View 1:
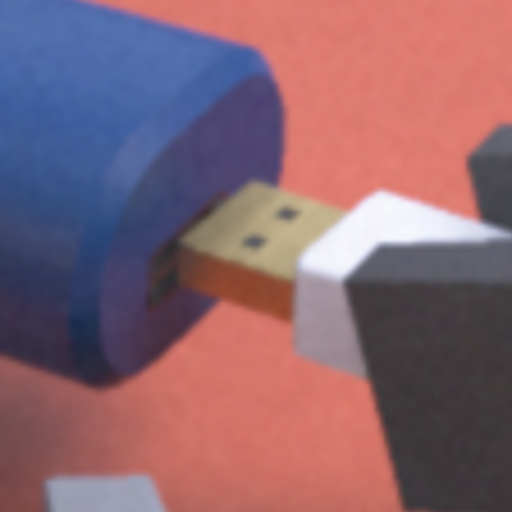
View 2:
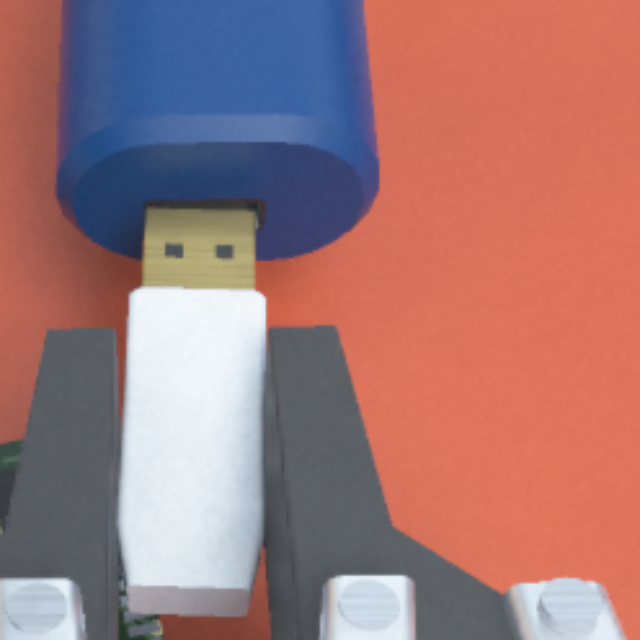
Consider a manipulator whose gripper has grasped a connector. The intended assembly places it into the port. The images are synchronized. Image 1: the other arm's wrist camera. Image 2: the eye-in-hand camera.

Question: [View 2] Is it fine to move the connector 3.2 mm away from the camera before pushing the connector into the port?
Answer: Not yet. Swing the connector's tail end 3 deg right, pivoting on its tip. Then make that move, and guide it straight in.
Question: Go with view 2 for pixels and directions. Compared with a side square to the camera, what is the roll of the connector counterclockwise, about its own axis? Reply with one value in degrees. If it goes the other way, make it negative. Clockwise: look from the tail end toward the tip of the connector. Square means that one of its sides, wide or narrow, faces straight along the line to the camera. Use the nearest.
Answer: 0
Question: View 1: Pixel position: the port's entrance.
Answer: (187,250)
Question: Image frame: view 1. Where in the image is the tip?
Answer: (213,231)
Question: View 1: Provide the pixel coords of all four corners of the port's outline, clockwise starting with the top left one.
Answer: (151,259), (224,192), (221,242), (150,309)
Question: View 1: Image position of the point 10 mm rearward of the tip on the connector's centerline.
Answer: (313,265)
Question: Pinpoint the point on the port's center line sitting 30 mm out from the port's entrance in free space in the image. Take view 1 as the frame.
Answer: (498,350)
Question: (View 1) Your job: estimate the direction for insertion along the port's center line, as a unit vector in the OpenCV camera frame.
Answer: [-0.82, -0.36, 0.44]
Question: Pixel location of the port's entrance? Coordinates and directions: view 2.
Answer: (204,216)
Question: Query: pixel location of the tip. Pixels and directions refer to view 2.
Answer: (200,220)
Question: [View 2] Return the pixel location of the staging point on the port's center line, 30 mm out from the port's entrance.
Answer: (210,454)
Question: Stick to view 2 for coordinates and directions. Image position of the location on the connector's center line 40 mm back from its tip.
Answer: (189,557)
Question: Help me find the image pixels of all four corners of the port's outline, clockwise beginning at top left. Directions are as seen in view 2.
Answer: (148,202), (261,201), (258,228), (148,230)
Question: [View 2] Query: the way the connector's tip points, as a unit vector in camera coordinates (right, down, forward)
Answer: [0.04, -0.90, 0.43]
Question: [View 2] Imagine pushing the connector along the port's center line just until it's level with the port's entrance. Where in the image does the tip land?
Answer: (199,199)
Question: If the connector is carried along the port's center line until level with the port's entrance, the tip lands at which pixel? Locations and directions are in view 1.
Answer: (185,222)
